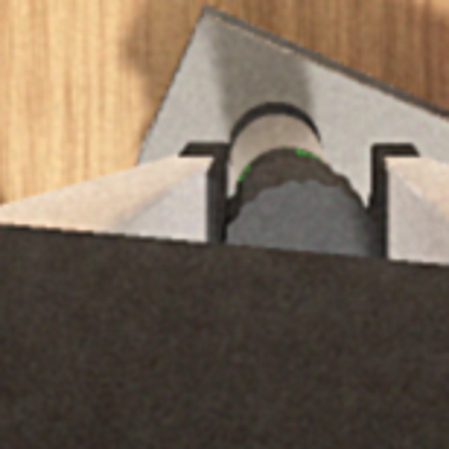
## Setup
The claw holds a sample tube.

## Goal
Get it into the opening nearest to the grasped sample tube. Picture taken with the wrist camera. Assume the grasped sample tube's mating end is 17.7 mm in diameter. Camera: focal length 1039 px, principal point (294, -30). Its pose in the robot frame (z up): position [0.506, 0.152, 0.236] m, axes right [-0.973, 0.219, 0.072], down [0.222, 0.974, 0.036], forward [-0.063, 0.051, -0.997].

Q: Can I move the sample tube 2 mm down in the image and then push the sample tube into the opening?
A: Not yet. That move goes the wrong way. Shift the sample tube 2 mm up in the image. Then slide it straight in.
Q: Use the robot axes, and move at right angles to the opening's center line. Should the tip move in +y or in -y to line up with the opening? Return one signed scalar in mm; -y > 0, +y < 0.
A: 2
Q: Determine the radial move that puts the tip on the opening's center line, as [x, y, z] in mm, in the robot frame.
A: [-0.1, -1.8, 0.0]
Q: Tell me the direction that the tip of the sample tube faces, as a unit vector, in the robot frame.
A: [0.00, 0.00, -1.00]
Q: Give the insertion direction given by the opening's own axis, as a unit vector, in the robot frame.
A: [0.00, 0.00, -1.00]
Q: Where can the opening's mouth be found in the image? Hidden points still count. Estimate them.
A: (274, 148)
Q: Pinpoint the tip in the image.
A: (276, 158)
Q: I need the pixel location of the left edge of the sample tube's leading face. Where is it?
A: (235, 159)
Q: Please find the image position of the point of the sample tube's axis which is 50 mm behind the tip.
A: (295, 231)
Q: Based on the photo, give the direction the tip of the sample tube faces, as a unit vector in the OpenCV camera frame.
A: [-0.07, -0.04, 1.00]
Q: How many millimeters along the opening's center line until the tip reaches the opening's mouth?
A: Unclear when looking along the axis: roughly 0 to 15 mm. A look from the side would help.
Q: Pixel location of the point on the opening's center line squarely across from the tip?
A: (275, 149)
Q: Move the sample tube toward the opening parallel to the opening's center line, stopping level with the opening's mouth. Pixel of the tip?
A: (276, 156)
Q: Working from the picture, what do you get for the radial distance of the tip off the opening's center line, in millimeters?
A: 2 mm
